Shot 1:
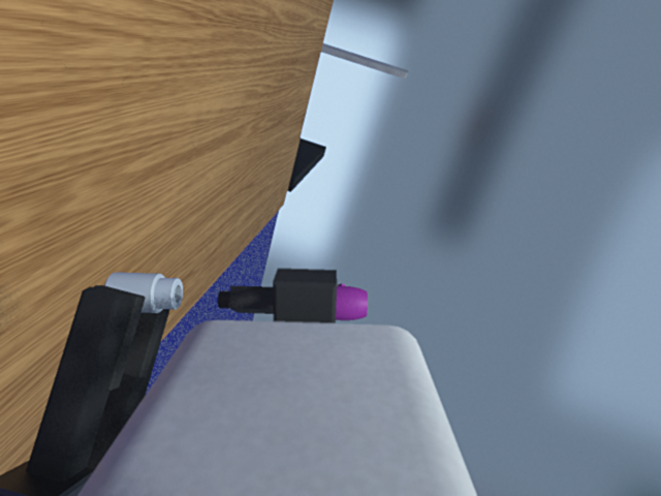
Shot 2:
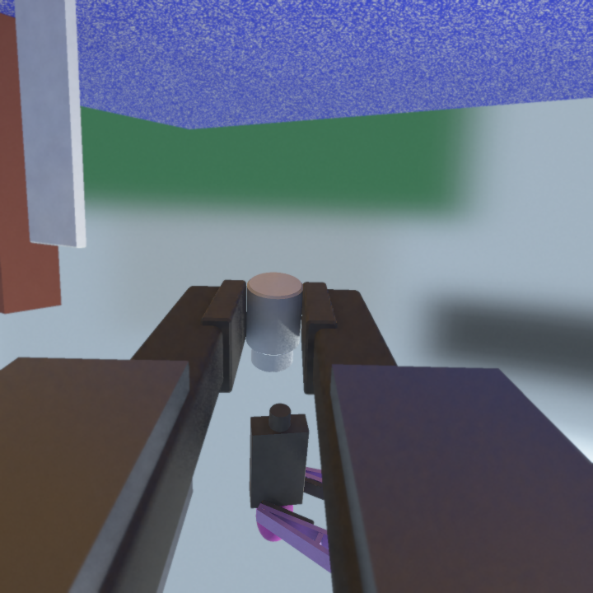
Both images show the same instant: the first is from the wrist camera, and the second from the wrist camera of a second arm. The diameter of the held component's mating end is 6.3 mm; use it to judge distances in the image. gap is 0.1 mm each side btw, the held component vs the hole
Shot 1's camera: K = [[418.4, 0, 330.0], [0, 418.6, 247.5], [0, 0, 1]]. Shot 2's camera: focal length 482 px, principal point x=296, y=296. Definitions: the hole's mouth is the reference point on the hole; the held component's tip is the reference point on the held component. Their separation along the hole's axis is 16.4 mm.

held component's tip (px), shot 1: x=219, y=299
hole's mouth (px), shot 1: x=177, y=293
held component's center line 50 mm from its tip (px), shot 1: x=357, y=303
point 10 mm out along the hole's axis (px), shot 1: x=204, y=294
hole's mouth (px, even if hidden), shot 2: x=271, y=360
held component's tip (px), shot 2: x=280, y=410
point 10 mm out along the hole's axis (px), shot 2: x=270, y=388
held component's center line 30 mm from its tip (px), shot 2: x=276, y=482
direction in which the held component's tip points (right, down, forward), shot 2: [0.06, -0.88, -0.47]
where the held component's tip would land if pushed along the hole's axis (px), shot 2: x=283, y=364
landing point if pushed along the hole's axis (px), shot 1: x=174, y=298
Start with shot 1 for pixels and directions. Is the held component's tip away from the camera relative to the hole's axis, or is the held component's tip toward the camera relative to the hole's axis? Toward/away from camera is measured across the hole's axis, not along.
toward
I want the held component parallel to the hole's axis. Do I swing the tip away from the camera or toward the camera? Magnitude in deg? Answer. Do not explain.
0°
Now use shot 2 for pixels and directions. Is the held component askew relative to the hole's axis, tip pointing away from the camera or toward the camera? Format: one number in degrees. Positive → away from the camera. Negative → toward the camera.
0
